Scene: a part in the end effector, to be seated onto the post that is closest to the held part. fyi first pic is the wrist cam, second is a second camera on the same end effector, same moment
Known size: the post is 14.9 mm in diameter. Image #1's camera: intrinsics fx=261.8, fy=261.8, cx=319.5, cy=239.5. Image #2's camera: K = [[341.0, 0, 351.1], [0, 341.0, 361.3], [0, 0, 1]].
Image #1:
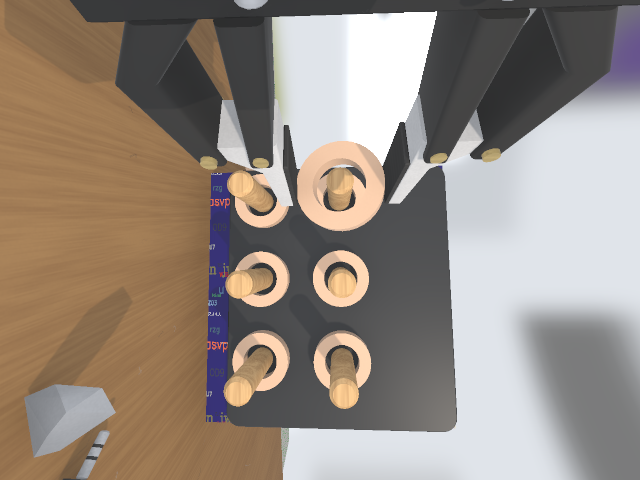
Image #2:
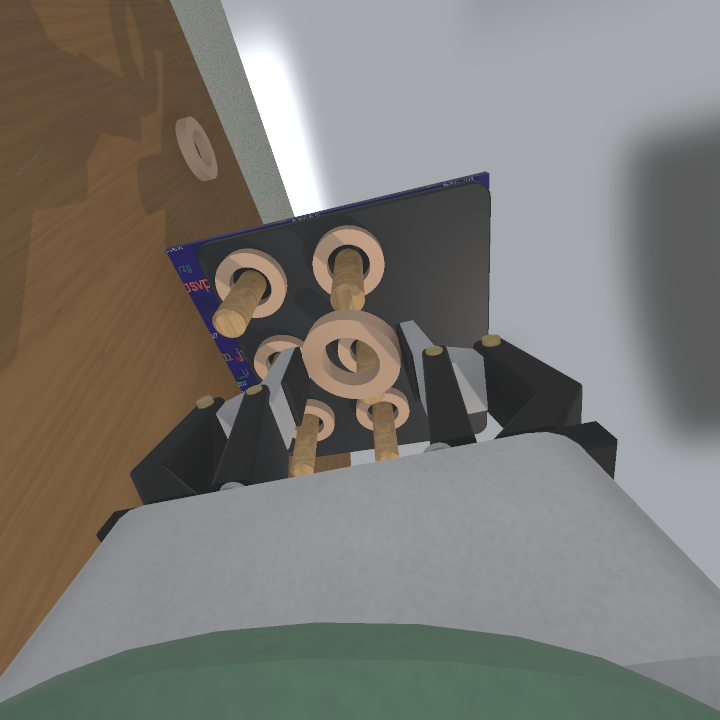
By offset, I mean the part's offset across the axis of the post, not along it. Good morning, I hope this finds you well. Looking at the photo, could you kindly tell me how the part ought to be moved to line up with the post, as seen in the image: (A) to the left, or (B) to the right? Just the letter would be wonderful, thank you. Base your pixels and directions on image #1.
A
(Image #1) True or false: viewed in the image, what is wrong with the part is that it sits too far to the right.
True
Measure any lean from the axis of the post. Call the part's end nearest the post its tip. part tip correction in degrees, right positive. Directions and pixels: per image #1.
-10
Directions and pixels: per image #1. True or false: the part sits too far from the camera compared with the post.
False
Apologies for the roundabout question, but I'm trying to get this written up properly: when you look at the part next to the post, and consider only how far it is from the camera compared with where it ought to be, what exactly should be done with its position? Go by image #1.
Move it farther from the camera
